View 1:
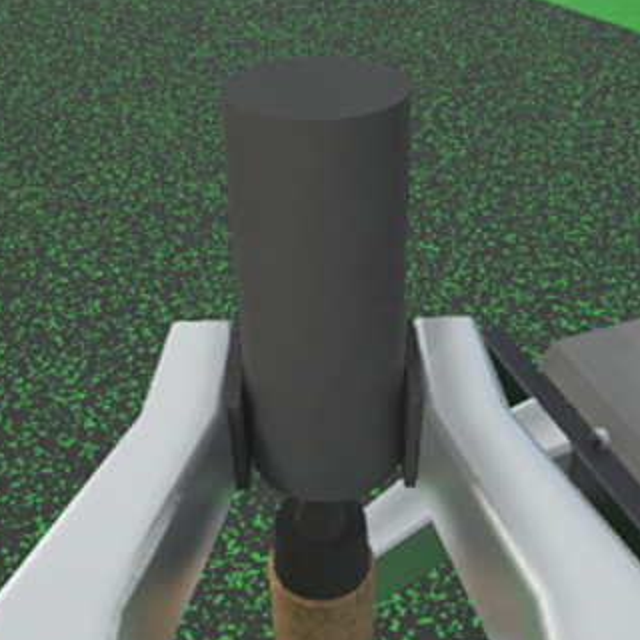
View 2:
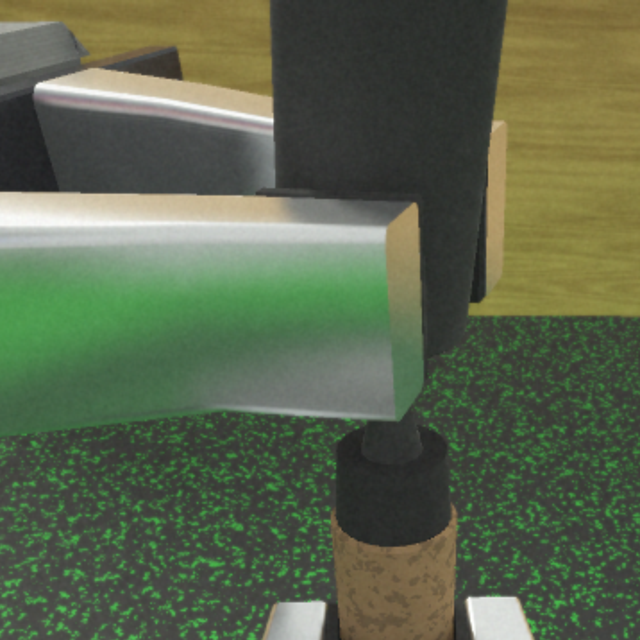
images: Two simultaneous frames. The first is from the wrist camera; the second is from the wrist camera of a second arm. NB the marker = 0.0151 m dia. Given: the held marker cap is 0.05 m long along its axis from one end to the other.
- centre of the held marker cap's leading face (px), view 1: [327, 451]
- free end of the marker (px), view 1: [319, 492]
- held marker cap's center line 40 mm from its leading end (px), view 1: [318, 174]
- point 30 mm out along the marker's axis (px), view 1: [314, 326]
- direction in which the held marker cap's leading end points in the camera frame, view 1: [0.02, 0.82, 0.57]
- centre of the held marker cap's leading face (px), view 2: [373, 321]
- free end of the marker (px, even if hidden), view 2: [390, 401]
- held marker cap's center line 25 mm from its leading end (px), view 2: [386, 38]
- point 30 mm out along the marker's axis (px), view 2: [382, 97]
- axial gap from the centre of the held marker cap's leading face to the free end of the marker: 9.6 mm
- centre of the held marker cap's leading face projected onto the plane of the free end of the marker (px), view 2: [376, 404]
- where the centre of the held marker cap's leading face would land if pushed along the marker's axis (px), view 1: [328, 499]
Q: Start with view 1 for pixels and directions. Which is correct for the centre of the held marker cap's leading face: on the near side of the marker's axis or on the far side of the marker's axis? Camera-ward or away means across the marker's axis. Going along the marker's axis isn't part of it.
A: near side
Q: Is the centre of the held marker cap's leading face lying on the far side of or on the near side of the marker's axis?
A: near side
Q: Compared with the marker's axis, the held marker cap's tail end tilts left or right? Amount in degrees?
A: 0°
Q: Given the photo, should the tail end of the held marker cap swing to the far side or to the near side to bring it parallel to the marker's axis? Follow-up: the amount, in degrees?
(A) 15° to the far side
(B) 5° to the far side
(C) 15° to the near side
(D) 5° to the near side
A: D
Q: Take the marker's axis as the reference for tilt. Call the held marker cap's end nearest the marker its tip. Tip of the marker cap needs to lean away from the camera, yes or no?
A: Yes
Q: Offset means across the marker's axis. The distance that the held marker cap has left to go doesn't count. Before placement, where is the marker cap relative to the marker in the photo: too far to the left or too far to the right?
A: It's too far to the right.
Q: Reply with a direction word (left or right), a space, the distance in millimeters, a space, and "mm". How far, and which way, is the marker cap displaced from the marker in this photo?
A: right 1.1 mm
